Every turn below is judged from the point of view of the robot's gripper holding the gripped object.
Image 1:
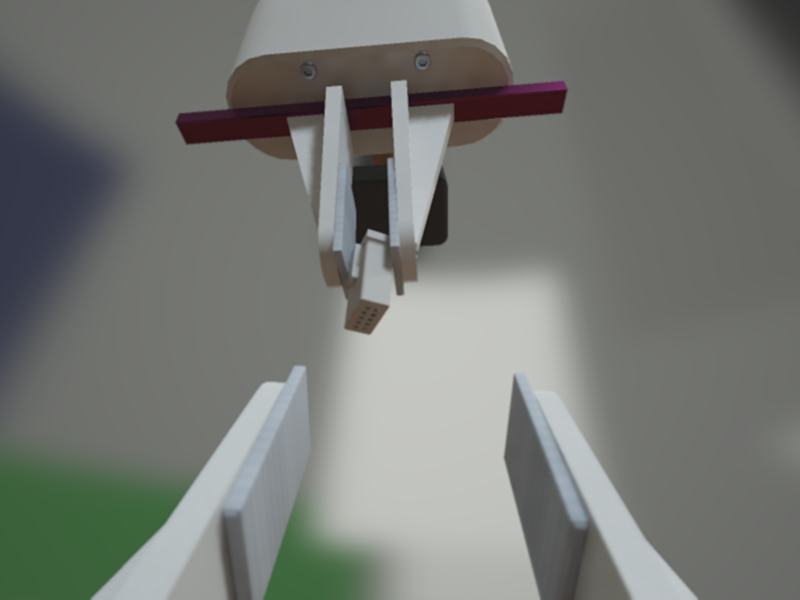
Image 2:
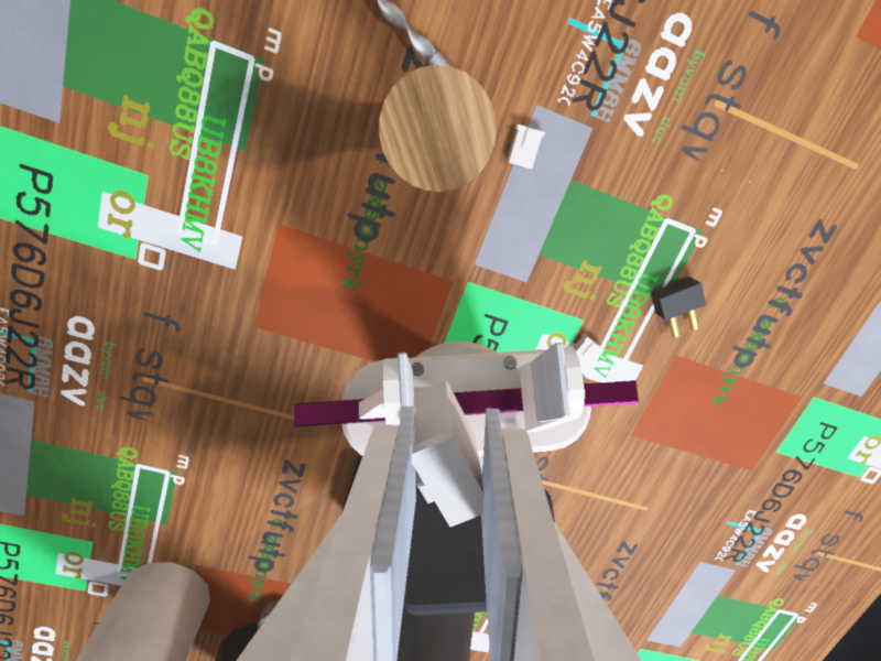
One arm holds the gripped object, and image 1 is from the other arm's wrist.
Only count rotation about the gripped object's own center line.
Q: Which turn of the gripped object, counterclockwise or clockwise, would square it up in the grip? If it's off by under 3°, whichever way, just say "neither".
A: Clockwise
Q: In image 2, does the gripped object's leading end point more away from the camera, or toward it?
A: Away
